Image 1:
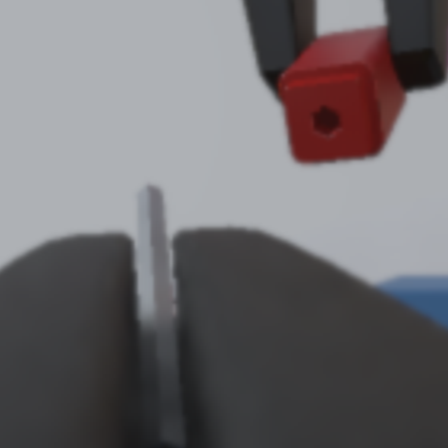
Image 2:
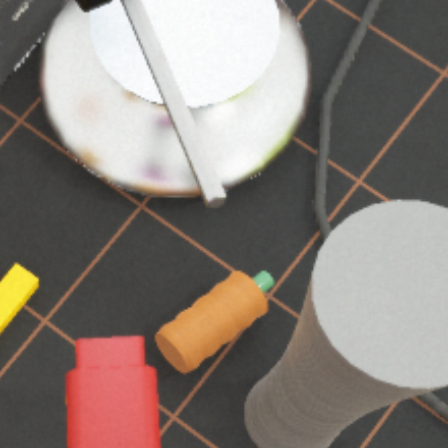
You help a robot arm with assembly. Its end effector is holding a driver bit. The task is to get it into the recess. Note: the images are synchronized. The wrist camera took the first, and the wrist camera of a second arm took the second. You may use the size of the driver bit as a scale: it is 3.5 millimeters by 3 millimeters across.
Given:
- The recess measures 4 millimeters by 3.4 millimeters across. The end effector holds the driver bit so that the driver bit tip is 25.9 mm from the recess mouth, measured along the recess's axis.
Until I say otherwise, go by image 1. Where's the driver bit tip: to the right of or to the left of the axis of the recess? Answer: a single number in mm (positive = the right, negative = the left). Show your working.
Leading end at (150, 197), recess at (325, 122)
Gap along the axis ≈ 25.9 mm
Pushed straight in, it lands at (197, 149)
Its miss has a component of 127.6 px to the left
Scale that way ≈ 7.44 px/mm
Offset = 127.6 / 7.44 = 17.2 mm
Final answer: -17.2

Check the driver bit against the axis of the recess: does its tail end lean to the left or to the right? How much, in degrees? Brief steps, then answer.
Leading end at (150, 197)
50 mm back along its center line: (158, 327)
If it were straight, that would be at (13, 336)
The difference has a component of 140.4 px to the right
At about 10.78 px/mm, that's 140.4 / 10.78 = 13.0 mm
Its tail end leans asin(13.0 / 50) = 15° that way, so its leading end points to the left
Final answer: right, 15 deg

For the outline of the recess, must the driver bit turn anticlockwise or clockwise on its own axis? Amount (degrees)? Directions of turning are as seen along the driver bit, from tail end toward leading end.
Unclear from this view: probably between 10 deg clockwise and 20 deg anticlockwise. A closer look or another angle would help.

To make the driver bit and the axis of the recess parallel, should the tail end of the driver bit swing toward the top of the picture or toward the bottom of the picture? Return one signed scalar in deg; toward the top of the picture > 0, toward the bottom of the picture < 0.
-2

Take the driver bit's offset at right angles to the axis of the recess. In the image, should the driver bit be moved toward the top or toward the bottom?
Top

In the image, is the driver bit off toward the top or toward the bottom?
Bottom
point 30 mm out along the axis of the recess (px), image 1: (288, 176)
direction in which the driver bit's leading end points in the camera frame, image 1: [0.10, -0.16, 0.98]
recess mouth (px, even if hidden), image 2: (110, 352)
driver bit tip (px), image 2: (216, 202)
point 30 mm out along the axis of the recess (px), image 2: (103, 182)
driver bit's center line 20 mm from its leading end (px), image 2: (176, 106)
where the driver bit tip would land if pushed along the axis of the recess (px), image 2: (230, 351)
